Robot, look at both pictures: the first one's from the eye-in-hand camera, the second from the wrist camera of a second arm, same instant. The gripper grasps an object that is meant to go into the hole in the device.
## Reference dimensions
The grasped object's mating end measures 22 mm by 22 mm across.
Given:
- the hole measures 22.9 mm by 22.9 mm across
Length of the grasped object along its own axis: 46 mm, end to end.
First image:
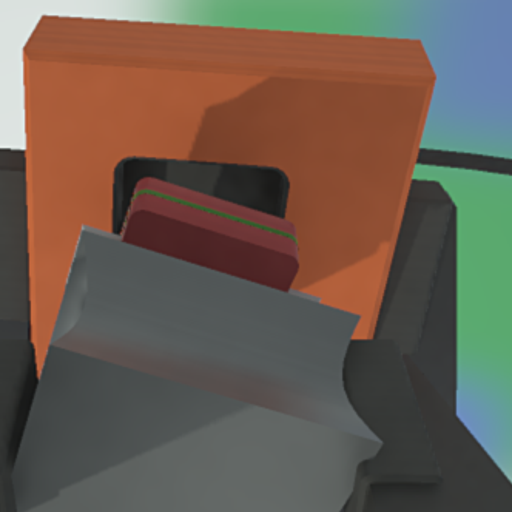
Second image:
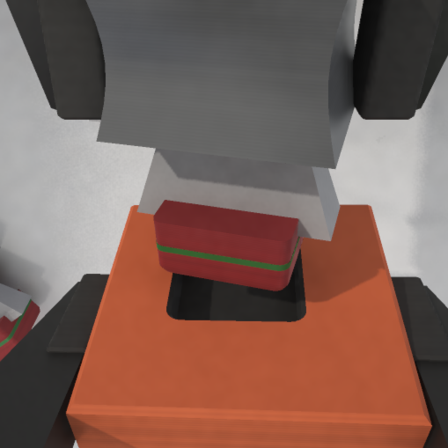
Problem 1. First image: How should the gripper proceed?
Turn the object 14.1 degrees counterclockwise, as seen from its back end. Then push it straight in.
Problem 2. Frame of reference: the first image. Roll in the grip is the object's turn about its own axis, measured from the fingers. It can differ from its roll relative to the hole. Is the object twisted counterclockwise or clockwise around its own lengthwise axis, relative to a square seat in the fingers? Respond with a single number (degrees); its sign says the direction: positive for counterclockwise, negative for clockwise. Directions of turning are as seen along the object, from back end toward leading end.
-18.3
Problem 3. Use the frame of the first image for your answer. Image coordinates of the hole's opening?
x=195, y=241
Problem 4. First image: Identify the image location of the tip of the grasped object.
x=193, y=265
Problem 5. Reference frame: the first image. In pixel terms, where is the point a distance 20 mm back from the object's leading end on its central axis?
x=186, y=348
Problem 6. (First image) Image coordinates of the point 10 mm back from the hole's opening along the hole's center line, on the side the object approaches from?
x=191, y=276
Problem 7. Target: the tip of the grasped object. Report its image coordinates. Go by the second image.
x=237, y=244
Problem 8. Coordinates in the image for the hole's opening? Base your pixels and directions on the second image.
x=237, y=275
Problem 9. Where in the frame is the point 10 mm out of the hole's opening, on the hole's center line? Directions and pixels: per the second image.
x=236, y=230
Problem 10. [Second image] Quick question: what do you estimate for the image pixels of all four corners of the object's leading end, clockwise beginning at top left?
x=200, y=204, x=307, y=220, x=283, y=292, x=161, y=270
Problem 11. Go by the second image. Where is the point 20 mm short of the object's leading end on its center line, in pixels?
x=237, y=136
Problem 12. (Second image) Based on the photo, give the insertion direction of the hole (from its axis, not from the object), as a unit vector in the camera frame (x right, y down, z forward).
[0.05, 0.72, 0.69]
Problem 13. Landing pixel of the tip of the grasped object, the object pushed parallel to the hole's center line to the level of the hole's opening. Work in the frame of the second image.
x=237, y=275
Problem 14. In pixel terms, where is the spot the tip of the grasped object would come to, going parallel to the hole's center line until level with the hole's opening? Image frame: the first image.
x=196, y=240
